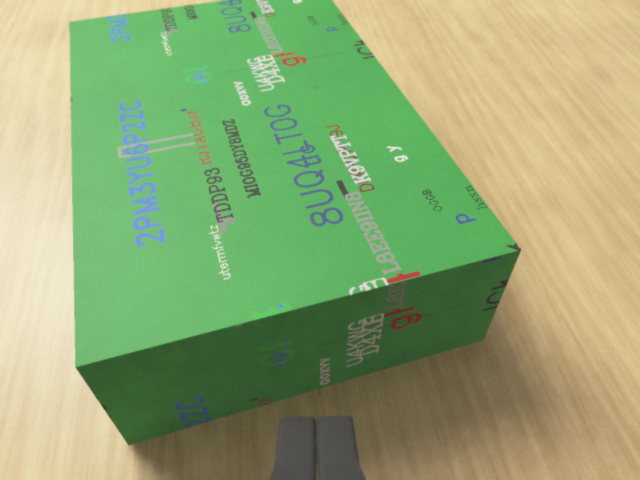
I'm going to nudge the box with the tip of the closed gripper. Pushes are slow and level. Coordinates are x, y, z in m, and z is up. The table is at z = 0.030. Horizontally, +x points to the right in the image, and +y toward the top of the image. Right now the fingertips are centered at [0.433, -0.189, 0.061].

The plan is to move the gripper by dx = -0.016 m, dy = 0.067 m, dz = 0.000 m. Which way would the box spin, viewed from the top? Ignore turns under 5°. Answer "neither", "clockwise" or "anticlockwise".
neither

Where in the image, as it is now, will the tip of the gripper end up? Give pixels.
[273, 254]

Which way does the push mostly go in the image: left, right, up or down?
up

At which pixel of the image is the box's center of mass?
[249, 159]
